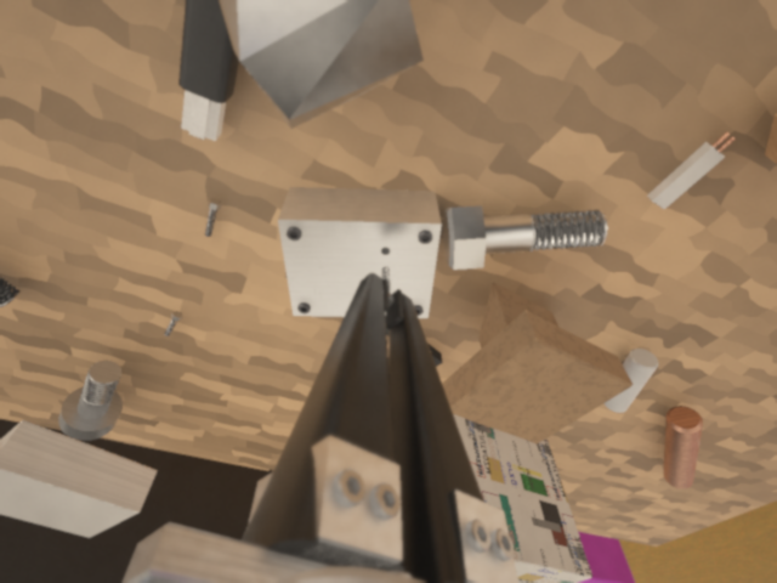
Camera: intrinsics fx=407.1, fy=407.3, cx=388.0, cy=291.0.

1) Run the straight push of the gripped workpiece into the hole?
Yes. It's lined up and straight, so push it straight in.

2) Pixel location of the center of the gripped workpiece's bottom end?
[385, 269]

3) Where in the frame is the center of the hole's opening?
[385, 251]

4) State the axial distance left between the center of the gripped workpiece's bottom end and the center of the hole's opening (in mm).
11 mm

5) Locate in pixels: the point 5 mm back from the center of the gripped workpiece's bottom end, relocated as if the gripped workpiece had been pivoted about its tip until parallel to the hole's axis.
[385, 277]

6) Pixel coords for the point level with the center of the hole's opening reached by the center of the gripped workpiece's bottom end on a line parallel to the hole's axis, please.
[385, 251]
